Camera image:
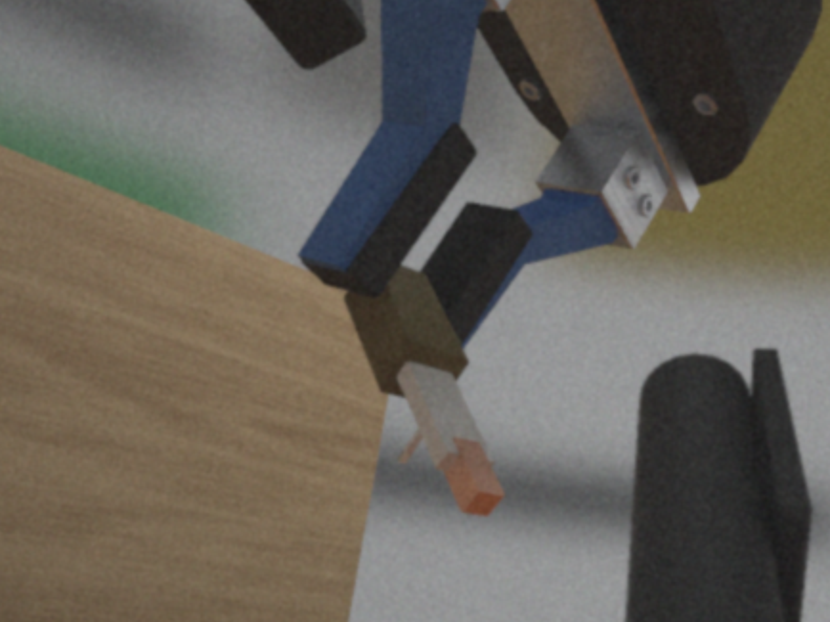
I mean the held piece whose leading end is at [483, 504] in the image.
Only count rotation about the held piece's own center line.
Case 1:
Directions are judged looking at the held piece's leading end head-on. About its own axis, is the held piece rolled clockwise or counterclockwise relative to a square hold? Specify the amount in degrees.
Counterclockwise, 25°

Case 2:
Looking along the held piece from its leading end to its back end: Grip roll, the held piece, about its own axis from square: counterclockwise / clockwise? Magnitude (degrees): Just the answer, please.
Counterclockwise, 25°

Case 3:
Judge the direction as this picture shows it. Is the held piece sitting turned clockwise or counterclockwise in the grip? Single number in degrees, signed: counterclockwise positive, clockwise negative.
25

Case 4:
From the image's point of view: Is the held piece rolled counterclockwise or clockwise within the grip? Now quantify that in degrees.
Counterclockwise, 25°
